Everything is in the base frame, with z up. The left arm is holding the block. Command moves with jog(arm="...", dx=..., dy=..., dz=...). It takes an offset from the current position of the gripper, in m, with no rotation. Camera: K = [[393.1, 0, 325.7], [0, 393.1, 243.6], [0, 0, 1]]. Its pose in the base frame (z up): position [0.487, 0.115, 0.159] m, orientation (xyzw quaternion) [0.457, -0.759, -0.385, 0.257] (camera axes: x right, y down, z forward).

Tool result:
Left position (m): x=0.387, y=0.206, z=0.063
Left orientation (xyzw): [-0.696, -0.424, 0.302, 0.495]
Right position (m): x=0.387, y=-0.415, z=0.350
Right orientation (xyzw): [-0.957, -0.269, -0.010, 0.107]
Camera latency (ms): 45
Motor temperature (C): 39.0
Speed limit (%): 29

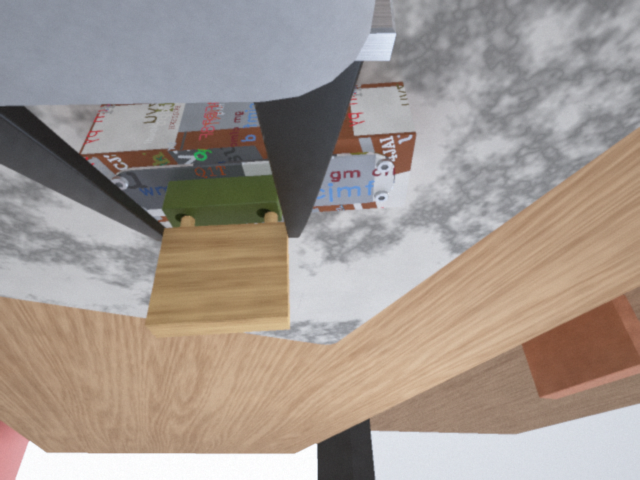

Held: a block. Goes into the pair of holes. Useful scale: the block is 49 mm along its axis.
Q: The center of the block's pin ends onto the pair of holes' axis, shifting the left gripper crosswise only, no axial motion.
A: jog(arm="left", dx=0.001, dy=0.003, dz=0.000)
